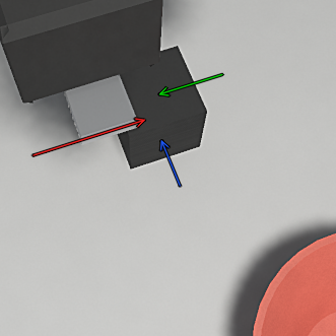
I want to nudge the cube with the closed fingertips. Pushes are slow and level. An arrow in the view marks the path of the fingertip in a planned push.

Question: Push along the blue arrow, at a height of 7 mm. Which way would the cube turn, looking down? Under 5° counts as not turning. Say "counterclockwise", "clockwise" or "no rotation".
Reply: no rotation
